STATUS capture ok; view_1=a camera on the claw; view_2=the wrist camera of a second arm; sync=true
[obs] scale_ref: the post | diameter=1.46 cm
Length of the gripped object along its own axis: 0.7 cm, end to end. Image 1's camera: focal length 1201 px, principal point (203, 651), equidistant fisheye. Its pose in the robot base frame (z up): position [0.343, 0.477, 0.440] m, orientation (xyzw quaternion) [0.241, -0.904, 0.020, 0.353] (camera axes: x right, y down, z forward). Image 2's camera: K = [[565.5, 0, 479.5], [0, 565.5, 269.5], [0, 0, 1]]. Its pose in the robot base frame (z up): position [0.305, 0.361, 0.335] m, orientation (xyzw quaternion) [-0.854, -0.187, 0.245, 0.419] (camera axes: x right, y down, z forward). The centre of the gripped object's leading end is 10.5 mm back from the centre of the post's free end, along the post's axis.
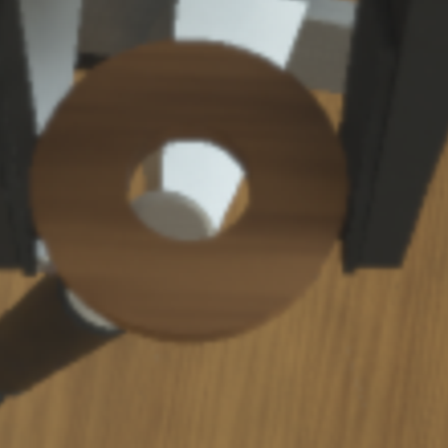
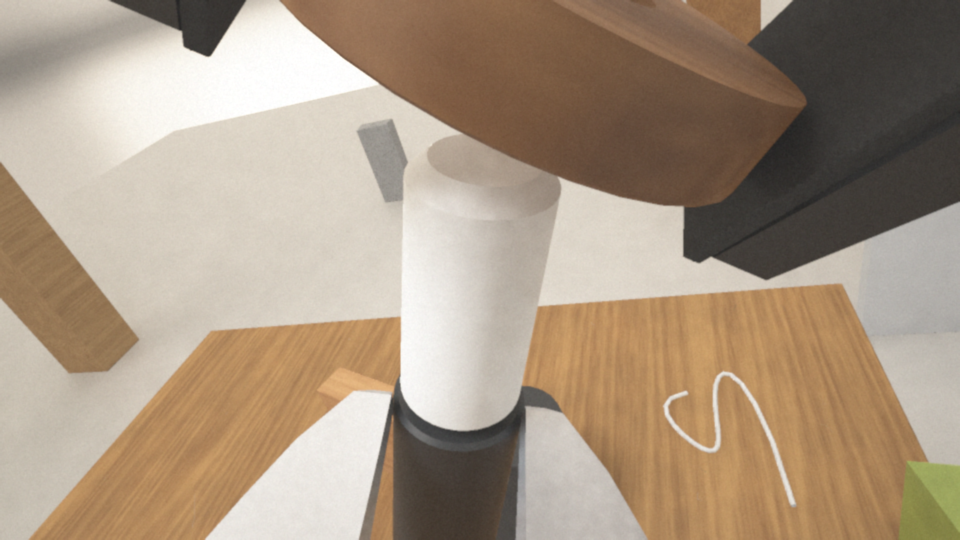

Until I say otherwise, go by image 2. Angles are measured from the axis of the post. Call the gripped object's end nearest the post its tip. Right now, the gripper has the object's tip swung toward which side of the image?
Left

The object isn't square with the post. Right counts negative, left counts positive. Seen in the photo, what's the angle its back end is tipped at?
-19°

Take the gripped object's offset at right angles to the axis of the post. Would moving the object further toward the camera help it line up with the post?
No

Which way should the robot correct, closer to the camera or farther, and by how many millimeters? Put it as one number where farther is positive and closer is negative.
+3 mm

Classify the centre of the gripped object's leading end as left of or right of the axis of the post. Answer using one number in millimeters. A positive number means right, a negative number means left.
+1

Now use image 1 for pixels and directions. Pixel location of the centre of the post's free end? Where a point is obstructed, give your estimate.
(171, 237)

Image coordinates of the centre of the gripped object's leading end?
(188, 197)

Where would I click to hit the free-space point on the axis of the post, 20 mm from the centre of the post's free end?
(225, 199)

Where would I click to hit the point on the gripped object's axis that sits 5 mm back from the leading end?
(188, 185)

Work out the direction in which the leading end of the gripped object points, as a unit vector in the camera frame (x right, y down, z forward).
[-0.01, -0.09, 1.00]

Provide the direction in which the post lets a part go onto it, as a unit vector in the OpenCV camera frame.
[-0.34, -0.09, 0.94]

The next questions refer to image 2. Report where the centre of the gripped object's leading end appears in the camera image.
(514, 48)

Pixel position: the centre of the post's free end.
(485, 158)

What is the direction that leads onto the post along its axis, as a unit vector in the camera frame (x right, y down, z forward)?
[-0.09, 0.79, 0.60]

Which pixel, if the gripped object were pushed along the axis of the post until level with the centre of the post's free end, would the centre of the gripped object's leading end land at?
(498, 173)

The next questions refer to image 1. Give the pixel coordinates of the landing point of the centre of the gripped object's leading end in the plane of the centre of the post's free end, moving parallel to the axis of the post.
(162, 217)

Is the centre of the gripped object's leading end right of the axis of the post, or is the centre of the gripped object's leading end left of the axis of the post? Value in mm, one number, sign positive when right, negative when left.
-1
